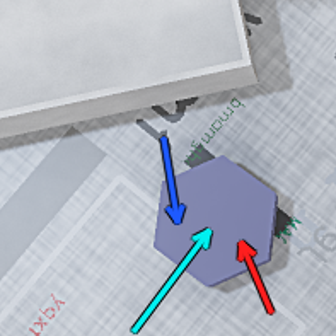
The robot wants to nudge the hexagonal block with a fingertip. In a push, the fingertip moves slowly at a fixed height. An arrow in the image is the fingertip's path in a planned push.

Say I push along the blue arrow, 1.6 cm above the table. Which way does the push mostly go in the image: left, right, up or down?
down

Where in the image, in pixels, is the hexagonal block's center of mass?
(217, 221)

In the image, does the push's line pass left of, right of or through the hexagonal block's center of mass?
Left of it

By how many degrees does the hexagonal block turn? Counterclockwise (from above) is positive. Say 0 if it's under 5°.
21
